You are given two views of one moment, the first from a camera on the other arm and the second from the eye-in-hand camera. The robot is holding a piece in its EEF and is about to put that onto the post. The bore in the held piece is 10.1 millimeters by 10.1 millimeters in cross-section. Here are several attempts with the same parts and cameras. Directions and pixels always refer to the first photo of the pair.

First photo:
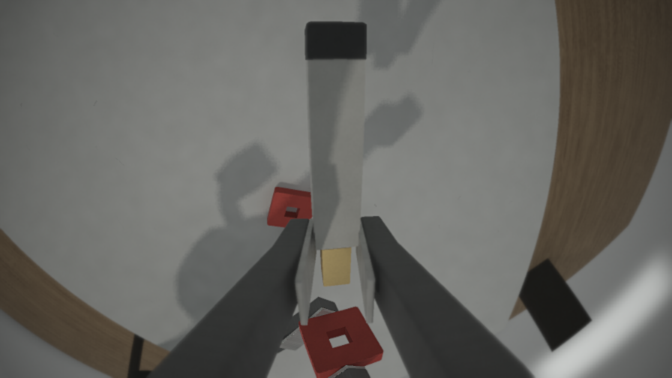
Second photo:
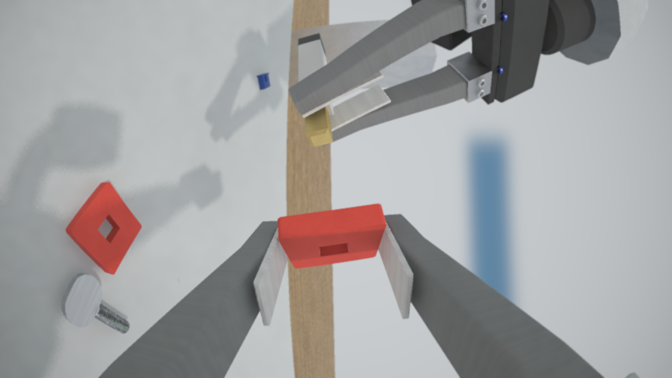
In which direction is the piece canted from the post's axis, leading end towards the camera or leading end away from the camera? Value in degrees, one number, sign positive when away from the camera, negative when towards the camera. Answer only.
3
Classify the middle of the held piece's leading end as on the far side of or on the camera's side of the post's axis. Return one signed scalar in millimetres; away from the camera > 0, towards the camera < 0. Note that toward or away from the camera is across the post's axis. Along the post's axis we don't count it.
-0.3
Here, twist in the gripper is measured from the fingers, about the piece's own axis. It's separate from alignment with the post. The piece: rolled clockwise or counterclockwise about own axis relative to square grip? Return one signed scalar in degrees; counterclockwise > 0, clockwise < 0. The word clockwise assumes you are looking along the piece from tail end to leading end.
0
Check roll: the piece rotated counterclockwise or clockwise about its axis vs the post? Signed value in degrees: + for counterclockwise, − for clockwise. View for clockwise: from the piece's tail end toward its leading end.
-12
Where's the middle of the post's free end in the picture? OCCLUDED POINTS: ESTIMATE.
(335, 278)

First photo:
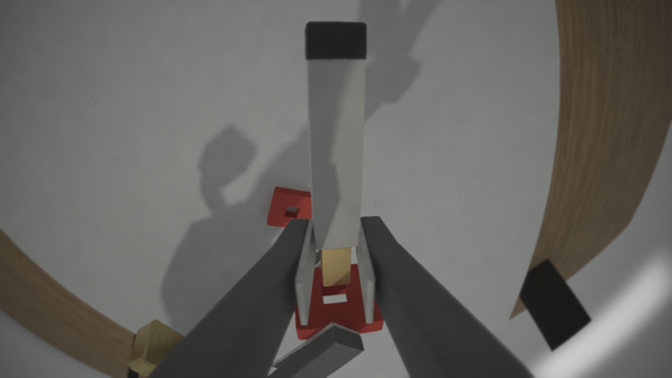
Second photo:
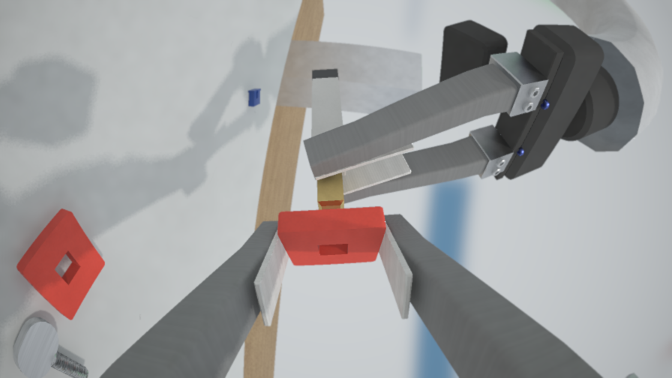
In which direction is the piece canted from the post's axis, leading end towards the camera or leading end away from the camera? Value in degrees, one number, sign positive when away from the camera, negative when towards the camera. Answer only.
0
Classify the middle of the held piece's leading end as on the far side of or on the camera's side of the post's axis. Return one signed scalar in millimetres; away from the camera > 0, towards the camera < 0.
0.0
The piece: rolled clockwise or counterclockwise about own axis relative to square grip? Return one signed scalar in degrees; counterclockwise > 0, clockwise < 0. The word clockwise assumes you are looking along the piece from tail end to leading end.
0
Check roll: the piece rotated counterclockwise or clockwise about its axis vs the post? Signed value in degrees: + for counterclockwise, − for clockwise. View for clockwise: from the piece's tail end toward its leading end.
0
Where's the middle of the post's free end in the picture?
(335, 278)
